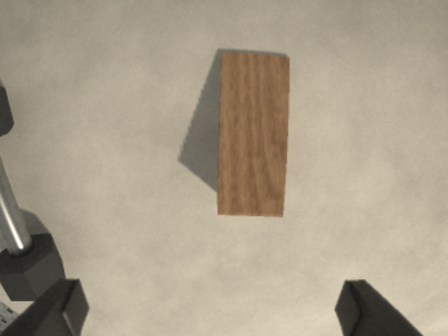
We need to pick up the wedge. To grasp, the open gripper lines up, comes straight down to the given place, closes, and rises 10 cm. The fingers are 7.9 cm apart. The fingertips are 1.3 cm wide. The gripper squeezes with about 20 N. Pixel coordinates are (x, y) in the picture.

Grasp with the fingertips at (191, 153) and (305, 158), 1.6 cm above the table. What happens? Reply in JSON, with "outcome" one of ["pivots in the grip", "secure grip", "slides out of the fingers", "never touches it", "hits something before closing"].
{"outcome": "secure grip"}
